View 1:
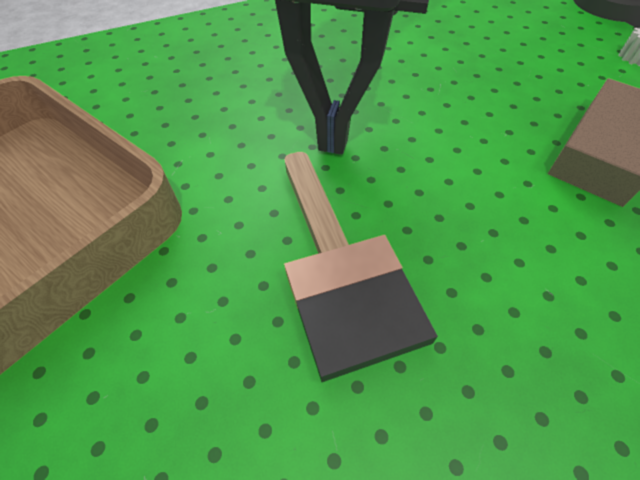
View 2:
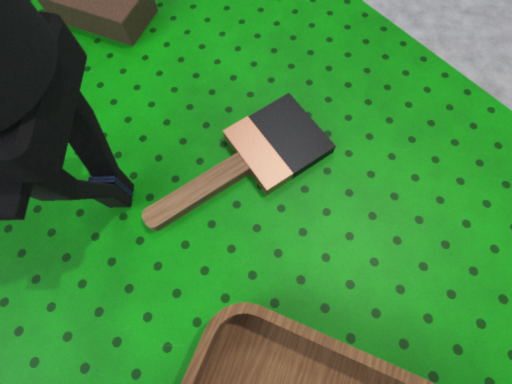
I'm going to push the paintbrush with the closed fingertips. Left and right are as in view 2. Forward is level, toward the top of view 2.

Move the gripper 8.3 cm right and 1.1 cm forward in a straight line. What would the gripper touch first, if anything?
The paintbrush
